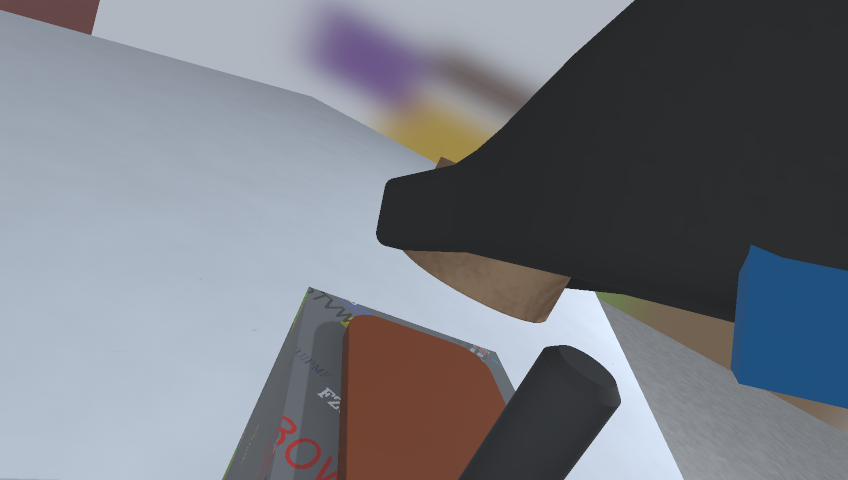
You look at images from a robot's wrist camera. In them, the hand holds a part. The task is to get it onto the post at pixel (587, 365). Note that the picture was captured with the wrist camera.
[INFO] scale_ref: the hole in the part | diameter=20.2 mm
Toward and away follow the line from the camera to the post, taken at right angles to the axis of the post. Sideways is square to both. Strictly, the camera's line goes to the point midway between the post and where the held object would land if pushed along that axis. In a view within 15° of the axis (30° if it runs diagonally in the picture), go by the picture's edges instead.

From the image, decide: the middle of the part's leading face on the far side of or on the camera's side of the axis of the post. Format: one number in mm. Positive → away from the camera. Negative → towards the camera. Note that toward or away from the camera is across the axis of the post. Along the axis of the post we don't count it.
1.1
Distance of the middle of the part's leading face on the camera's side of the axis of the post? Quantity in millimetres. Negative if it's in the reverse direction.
-1.1
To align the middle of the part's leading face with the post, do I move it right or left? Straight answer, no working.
Right
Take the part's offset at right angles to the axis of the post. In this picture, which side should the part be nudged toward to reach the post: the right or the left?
It should be nudged toward the right.
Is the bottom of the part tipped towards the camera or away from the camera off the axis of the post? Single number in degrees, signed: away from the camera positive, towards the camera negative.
-6
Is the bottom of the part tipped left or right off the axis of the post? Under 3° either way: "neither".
neither
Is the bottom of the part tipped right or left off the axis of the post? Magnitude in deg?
2° right
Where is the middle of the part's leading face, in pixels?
(471, 277)
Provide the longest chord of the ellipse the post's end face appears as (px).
69
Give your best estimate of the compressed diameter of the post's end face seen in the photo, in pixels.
20
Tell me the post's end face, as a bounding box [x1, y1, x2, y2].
[559, 344, 616, 388]
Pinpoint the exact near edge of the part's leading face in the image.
(448, 286)
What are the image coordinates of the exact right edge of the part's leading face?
(545, 321)
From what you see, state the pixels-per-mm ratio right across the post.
6.4
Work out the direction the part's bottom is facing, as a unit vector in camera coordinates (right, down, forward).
[-0.45, 0.88, 0.16]
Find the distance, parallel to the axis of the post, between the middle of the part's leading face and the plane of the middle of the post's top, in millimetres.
1.8 mm
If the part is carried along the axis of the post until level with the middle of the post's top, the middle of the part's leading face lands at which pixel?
(466, 285)
